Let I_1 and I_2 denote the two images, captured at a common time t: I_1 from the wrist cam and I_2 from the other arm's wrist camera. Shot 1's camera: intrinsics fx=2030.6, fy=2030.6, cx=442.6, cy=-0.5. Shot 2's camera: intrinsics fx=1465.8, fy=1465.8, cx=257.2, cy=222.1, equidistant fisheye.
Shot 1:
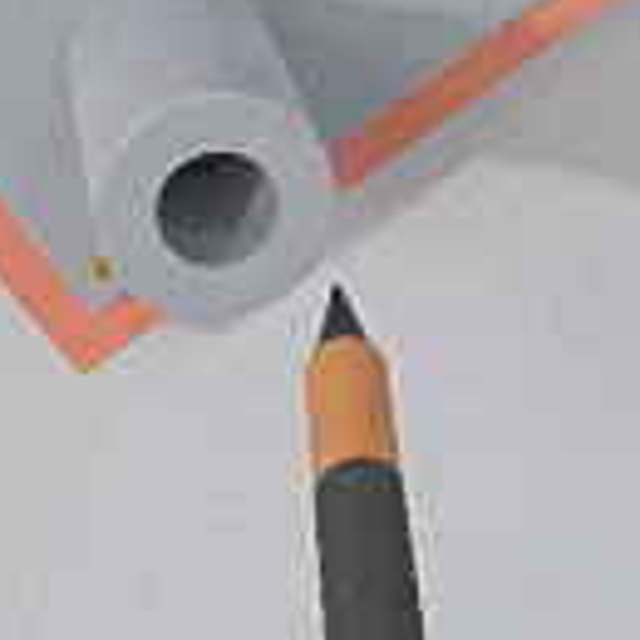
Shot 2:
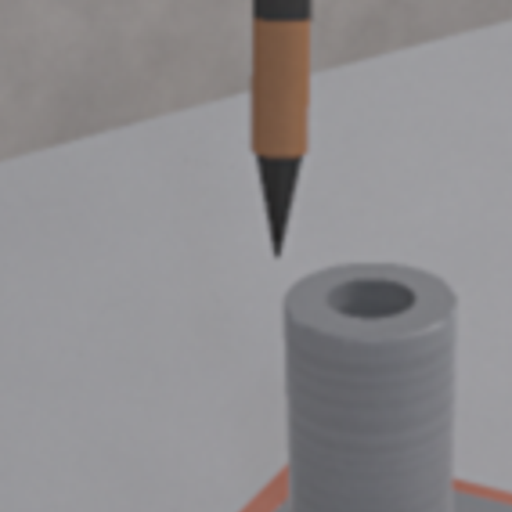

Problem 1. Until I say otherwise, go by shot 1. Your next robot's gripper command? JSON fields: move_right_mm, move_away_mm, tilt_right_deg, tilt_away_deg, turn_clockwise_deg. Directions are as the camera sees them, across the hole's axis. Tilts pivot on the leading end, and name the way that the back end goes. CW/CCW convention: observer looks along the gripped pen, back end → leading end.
{"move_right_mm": -8.6, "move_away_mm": -9.9, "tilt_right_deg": 8, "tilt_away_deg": -5, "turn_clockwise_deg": 0}
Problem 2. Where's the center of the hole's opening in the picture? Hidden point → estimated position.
[217, 209]
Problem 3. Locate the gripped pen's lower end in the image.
[336, 287]
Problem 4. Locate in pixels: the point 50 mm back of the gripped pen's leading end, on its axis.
[372, 622]
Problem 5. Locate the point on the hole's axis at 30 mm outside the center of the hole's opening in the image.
[258, 339]
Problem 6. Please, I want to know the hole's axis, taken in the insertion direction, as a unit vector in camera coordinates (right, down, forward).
[-0.22, -0.29, 0.93]
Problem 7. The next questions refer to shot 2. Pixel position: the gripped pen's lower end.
[277, 257]
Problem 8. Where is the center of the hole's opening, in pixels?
[370, 298]
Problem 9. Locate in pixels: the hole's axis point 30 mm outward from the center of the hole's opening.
[369, 97]
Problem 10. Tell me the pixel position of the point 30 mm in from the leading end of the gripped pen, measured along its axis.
[281, 45]
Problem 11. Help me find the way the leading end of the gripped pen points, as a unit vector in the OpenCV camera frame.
[-0.01, 0.97, 0.24]
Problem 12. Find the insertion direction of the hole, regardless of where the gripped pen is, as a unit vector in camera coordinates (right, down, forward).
[0.04, 0.92, 0.39]
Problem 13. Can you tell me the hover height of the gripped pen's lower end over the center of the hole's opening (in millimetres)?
6.4 mm
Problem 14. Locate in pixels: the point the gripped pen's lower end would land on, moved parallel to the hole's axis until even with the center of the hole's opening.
[278, 297]
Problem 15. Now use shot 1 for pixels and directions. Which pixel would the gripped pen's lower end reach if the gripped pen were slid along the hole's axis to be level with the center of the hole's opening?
[325, 261]
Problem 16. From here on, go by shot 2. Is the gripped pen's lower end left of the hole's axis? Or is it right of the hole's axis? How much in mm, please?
left, 13.1 mm
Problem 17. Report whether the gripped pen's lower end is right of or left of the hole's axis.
left
